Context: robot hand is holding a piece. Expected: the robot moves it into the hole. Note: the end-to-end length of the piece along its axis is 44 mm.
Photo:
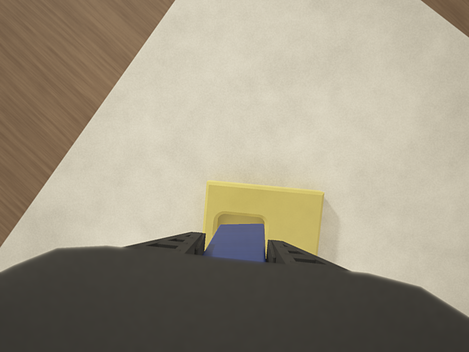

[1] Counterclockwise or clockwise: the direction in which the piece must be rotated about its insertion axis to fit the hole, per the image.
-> clockwise
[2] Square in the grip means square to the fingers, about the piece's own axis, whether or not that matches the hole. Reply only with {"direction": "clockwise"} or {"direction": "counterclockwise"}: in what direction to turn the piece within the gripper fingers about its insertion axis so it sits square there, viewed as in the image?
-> {"direction": "clockwise"}
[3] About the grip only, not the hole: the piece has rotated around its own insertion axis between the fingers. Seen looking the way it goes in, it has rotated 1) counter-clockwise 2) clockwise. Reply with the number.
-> 1
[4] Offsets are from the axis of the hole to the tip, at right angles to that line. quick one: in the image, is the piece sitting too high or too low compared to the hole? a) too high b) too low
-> a
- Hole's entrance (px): (240, 229)
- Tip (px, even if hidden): (242, 233)
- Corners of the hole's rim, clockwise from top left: (217, 213), (266, 218), (263, 245), (215, 240)
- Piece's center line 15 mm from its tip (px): (239, 244)
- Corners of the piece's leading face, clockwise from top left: (221, 225), (262, 224), (263, 240), (222, 240)
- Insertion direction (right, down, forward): [0.05, -0.06, 1.00]
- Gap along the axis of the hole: 0.027 m
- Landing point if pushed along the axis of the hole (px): (242, 219)
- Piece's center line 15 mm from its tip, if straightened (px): (241, 243)
